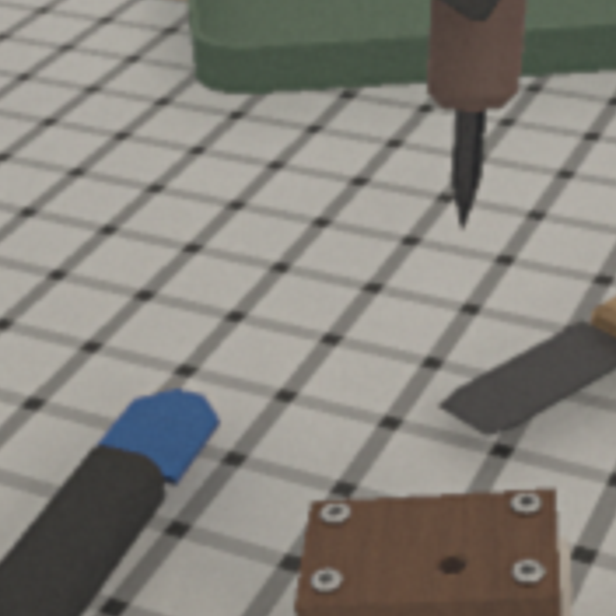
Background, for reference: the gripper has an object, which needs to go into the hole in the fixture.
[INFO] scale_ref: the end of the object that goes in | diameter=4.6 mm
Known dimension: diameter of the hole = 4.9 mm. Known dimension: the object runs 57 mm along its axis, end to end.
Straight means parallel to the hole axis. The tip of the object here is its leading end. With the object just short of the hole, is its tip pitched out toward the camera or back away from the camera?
Out toward the camera

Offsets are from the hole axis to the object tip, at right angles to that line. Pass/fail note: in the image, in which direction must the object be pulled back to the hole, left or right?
Left

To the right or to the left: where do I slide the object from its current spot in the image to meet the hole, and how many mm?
To the left, 5.4 mm

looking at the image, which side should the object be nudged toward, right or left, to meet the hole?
left

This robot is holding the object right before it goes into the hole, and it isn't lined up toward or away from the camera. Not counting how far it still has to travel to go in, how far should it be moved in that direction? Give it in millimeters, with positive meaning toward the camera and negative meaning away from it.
+3.4 mm

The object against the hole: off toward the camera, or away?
away

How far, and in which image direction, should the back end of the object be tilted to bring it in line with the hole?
8° to the left

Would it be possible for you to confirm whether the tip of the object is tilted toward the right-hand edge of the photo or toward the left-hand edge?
It is tilted toward the left-hand edge.
